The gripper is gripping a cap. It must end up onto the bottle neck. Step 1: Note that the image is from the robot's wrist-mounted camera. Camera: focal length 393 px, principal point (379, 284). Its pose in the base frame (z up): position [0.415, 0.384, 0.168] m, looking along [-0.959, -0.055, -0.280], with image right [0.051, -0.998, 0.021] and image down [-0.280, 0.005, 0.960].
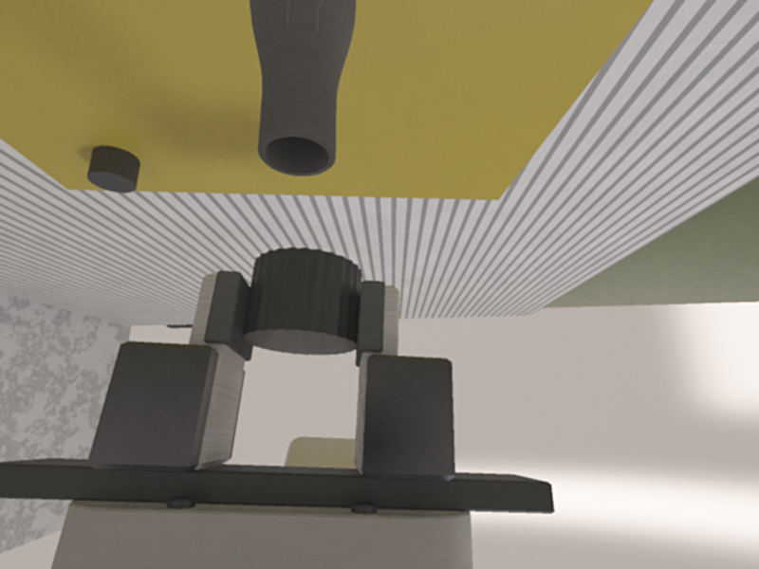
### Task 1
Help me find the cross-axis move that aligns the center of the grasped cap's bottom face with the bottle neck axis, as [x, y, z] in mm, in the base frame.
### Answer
[2.1, 4.1, 0.0]

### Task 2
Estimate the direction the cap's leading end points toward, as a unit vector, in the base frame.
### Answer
[-0.08, -0.06, -0.99]

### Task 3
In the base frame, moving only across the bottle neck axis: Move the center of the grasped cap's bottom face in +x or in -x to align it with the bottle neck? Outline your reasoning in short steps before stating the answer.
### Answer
Move right ≈ -4.4 mm, along [-0.15, -0.99, 0.00]
Move away from the camera ≈ -1.4 mm, along [-0.99, 0.15, 0.00]
x: -4.4 × -0.15 + -1.4 × -0.99 = 2.0 mm
=> +x

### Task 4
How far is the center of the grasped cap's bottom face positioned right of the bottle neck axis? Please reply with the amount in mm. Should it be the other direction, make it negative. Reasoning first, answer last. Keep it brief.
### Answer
Leading end at (309, 271), bottle neck at (297, 156)
Gap along the axis ≈ 34.2 mm
Pushed straight on, it lands at (312, 161)
Its miss has a component of 15.4 px right
Scale that way ≈ 3.5 px/mm
Offset = 15.4 / 3.5 = 4.4 mm
=> 4.4

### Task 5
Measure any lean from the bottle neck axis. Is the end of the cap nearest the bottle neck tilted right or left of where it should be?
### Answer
right

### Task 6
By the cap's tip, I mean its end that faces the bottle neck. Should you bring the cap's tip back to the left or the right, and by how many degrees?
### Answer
The left, 4°

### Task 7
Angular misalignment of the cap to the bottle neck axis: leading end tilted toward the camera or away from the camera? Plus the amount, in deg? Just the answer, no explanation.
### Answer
Away, 4 degrees

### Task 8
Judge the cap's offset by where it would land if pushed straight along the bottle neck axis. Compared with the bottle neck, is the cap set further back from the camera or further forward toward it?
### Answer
Further back

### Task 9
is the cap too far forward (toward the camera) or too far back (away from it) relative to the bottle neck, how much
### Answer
too far back, 1.4 mm

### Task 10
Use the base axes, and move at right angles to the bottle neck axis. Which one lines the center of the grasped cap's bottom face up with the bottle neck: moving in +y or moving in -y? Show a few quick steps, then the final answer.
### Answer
Move right ≈ -4.4 mm, along [-0.15, -0.99, 0.00]
Move away from the camera ≈ -1.4 mm, along [-0.99, 0.15, 0.00]
y: -4.4 × -0.99 + -1.4 × 0.15 = 4.1 mm
=> +y
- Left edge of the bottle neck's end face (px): (259, 152)
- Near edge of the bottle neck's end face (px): (297, 133)
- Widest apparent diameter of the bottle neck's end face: 75 px
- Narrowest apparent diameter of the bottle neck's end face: 43 px
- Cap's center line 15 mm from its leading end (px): (303, 324)
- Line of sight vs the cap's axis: 68 degrees
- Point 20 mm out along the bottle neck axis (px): (294, 219)
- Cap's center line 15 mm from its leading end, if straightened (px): (307, 325)
